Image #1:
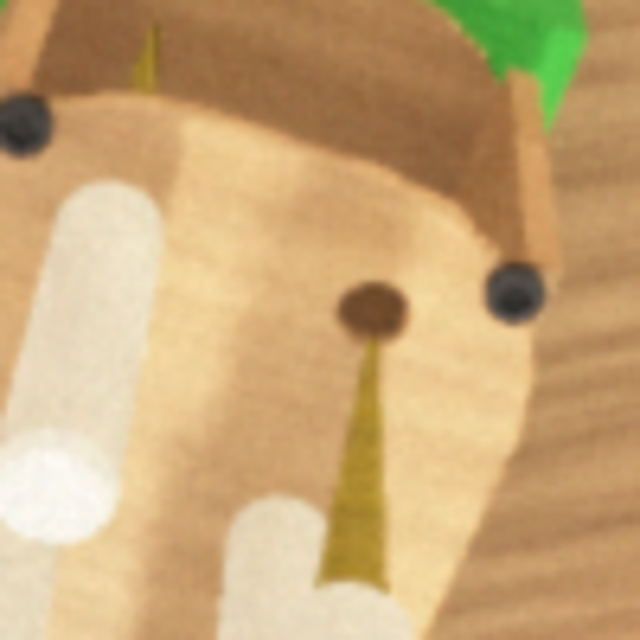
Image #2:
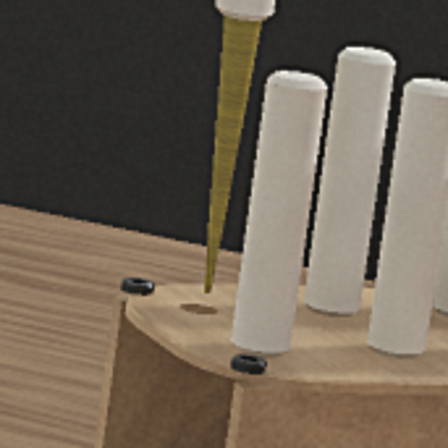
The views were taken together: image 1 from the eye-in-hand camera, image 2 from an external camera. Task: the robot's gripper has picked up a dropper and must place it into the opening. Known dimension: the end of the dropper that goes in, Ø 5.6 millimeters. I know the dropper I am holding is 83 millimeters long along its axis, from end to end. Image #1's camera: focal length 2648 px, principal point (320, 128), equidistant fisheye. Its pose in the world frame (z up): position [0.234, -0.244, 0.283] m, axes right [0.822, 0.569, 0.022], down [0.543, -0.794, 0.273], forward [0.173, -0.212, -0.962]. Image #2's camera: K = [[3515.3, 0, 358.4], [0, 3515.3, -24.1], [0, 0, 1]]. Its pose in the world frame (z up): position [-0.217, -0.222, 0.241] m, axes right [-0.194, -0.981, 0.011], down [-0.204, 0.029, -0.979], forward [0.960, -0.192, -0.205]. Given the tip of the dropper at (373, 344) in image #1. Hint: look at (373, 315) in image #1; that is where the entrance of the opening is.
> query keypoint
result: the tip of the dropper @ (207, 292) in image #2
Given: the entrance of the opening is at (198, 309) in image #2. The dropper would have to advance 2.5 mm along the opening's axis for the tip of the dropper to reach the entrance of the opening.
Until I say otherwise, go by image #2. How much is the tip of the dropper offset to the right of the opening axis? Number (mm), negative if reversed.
0.9
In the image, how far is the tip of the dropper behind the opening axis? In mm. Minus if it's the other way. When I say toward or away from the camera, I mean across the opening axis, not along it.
0.9
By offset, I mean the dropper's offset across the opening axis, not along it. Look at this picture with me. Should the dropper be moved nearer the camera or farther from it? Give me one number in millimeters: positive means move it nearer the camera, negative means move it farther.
+0.9 mm
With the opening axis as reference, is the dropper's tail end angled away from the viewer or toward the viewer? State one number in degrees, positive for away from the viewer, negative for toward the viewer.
-3
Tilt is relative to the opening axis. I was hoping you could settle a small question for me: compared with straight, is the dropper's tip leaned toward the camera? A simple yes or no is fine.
No
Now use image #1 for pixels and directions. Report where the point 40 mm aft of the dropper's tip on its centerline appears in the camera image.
(349, 609)
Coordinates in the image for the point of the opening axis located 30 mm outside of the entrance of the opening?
(369, 513)
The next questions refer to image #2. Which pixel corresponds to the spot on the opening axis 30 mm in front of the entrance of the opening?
(225, 113)
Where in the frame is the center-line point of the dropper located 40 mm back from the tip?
(241, 33)
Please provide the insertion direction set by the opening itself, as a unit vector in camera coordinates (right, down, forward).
[-0.14, 0.98, 0.14]
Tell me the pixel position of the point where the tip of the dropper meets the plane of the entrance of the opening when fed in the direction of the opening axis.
(205, 308)
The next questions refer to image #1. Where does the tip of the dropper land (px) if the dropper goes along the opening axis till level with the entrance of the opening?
(373, 329)
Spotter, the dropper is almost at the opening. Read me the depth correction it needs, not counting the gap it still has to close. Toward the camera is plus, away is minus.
+1.3 mm
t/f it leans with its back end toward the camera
true
